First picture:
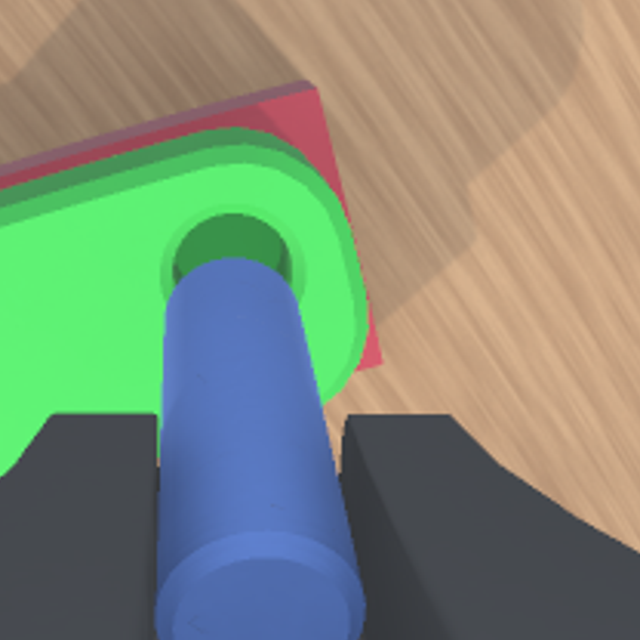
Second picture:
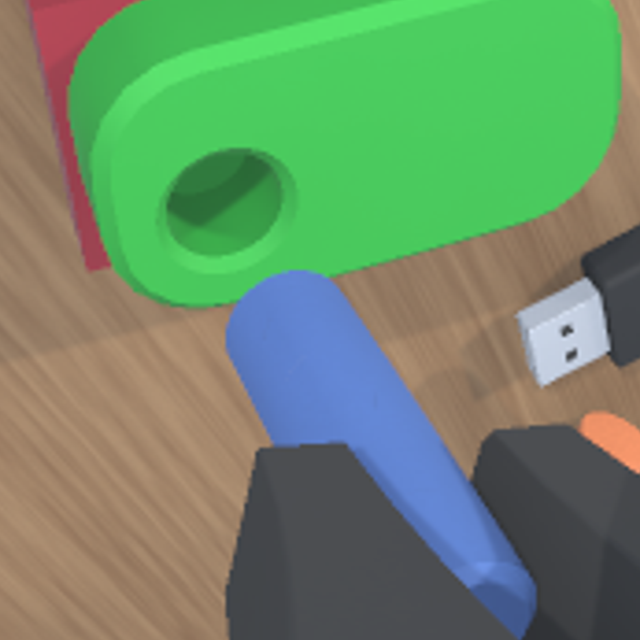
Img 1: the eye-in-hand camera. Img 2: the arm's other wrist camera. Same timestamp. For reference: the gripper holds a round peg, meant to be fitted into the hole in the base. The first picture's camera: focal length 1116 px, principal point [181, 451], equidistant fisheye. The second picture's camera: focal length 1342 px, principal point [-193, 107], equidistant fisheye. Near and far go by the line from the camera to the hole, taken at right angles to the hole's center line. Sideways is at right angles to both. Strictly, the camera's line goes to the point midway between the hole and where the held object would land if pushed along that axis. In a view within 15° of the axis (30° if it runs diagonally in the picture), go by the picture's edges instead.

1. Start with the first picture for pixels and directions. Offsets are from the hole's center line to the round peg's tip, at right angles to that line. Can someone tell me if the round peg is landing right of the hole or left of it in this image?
It's landing left of it.

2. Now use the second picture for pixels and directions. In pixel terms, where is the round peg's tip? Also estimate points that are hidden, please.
[283, 322]

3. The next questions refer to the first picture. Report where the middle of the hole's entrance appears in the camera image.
[233, 275]

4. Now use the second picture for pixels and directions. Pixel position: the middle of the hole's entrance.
[228, 212]

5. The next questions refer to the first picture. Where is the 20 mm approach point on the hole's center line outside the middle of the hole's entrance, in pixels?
[244, 335]

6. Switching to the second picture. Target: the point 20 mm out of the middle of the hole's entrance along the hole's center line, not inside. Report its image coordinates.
[283, 332]

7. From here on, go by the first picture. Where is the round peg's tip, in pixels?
[231, 316]

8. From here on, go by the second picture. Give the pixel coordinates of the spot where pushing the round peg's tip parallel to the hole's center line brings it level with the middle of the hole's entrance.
[235, 219]

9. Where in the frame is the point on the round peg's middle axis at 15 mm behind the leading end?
[337, 413]

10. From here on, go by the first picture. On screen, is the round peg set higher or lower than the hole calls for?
higher

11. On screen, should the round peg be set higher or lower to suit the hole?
lower

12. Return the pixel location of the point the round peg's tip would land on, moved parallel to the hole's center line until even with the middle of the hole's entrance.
[224, 267]

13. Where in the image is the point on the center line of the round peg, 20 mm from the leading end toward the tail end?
[243, 429]

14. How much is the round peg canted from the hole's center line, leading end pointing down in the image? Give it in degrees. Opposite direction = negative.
-7

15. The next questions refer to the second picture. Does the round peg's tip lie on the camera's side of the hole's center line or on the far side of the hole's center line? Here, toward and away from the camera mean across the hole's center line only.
Far side
